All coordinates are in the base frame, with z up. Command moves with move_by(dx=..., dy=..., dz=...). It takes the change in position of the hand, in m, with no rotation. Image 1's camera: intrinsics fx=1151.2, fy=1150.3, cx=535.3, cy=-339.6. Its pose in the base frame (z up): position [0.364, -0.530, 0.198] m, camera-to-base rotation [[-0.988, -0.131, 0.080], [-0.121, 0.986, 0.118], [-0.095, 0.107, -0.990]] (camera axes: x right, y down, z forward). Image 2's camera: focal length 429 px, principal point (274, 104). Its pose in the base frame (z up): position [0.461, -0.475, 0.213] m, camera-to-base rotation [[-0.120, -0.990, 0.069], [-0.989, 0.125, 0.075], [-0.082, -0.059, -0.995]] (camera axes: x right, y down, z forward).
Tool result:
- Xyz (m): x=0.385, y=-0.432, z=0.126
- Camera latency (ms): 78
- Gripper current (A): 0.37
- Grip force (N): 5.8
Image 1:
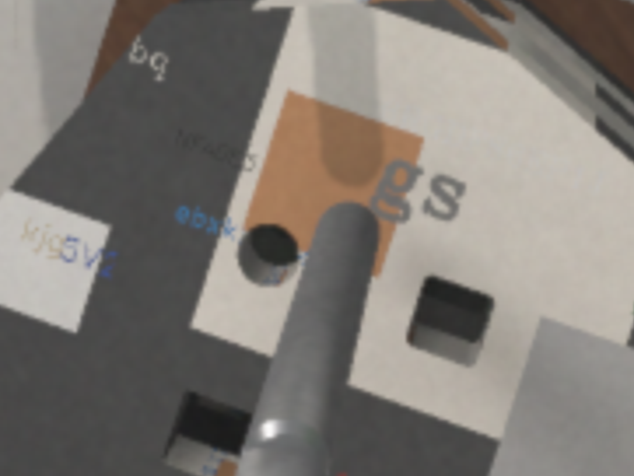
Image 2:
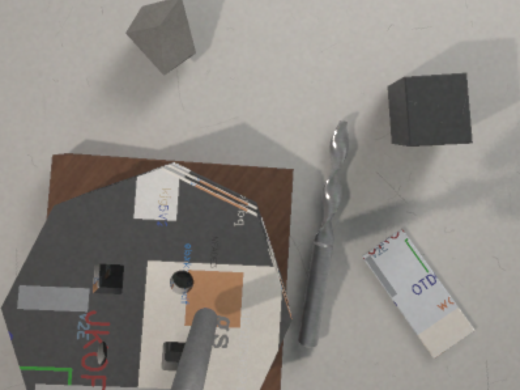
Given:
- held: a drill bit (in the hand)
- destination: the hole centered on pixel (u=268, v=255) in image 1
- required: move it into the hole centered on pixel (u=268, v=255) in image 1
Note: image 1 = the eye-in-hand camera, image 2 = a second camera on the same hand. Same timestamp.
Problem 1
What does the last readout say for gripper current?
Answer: 0.37 A
